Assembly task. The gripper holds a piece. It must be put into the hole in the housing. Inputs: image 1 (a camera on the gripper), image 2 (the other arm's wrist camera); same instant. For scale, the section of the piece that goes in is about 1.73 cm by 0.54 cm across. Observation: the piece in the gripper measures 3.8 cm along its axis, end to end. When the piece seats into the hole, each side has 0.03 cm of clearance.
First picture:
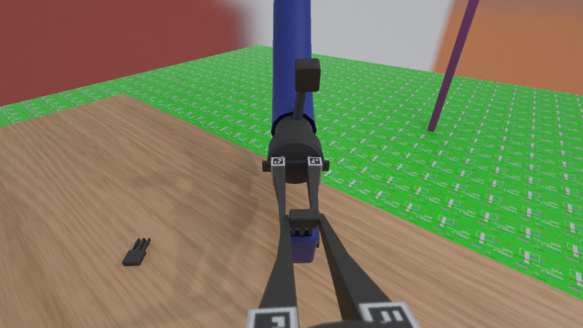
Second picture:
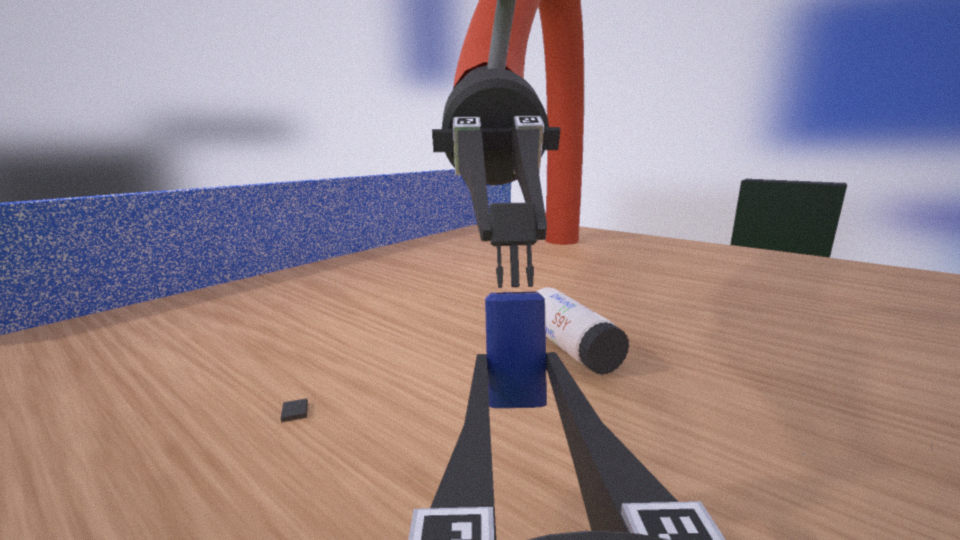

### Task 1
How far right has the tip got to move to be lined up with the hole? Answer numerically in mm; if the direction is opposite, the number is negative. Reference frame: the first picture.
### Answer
0

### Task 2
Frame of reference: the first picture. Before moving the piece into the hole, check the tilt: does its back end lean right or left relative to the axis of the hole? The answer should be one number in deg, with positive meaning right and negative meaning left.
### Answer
1

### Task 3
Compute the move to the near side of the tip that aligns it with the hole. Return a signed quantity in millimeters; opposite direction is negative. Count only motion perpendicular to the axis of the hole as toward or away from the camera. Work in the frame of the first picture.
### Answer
0

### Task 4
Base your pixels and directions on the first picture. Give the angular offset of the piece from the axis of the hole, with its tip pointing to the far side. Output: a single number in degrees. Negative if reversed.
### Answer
8

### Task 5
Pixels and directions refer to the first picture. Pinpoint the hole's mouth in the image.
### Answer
[301, 233]

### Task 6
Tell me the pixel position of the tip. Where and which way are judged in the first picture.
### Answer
[301, 231]

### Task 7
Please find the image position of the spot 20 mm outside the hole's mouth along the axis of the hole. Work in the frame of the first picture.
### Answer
[302, 221]

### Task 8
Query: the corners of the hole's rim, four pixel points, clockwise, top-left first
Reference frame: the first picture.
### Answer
[290, 230], [311, 229], [312, 236], [290, 236]

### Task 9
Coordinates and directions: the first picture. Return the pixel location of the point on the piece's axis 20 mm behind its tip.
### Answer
[302, 223]

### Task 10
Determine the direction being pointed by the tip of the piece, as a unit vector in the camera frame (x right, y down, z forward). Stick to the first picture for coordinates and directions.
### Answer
[-0.02, 0.54, 0.84]

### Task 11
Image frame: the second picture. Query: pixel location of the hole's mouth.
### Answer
[515, 292]

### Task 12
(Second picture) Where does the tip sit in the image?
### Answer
[515, 287]

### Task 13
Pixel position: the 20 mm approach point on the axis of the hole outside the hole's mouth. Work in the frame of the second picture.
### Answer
[514, 248]

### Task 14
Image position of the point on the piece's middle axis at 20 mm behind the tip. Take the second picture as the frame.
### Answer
[513, 243]

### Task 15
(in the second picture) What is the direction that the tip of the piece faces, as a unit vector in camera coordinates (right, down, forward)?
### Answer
[0.03, 1.00, -0.09]

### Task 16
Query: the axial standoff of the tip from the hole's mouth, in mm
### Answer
3

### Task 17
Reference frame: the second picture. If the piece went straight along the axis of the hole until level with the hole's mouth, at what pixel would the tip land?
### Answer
[515, 292]

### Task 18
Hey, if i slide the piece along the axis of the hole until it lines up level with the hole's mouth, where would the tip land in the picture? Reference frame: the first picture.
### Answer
[301, 233]
